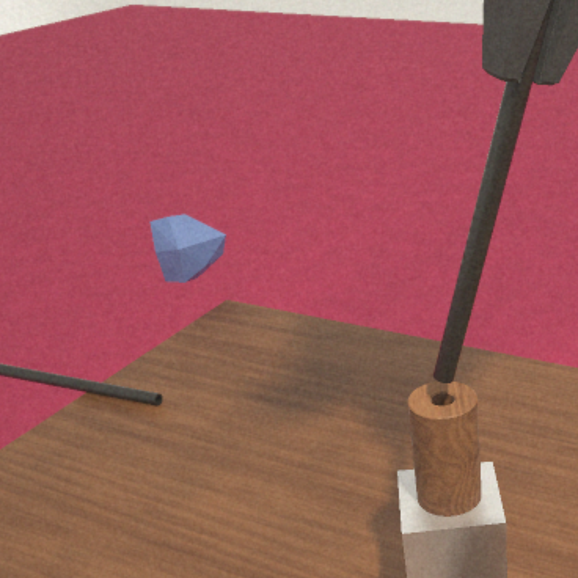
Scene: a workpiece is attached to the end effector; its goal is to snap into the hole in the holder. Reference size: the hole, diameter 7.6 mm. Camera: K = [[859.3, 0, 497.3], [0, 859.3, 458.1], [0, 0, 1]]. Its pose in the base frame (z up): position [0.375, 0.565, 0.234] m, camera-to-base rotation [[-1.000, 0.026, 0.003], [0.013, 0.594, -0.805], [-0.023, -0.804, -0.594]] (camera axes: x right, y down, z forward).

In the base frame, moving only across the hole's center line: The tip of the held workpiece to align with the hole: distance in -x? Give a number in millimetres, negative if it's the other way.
-0.8
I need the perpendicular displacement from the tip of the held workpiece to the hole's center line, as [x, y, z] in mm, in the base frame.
[0.8, -0.9, 0.0]
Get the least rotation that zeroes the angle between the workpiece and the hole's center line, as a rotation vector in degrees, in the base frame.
[-2, 16, 0]
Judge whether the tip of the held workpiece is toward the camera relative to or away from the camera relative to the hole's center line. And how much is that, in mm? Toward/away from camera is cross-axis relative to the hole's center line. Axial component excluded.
toward, 1.0 mm
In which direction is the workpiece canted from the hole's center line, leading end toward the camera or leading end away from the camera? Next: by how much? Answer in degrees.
toward, 1°
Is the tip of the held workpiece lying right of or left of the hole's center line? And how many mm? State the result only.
right, 0.7 mm
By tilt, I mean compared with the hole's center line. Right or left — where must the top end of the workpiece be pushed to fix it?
It must be pushed to the left.
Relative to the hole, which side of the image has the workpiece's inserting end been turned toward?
Left
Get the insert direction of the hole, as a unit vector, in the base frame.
[0.00, 0.00, -1.00]
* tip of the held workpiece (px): (443, 377)
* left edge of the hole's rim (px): (430, 399)
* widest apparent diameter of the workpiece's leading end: 21 px
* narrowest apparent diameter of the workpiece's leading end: 10 px
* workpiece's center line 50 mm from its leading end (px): (482, 225)
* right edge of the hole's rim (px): (454, 397)
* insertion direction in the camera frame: [0.02, 0.80, 0.59]
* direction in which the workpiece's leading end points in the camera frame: [-0.25, 0.80, 0.55]
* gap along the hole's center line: 8.2 mm
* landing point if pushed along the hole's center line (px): (444, 399)
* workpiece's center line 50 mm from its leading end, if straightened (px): (432, 222)
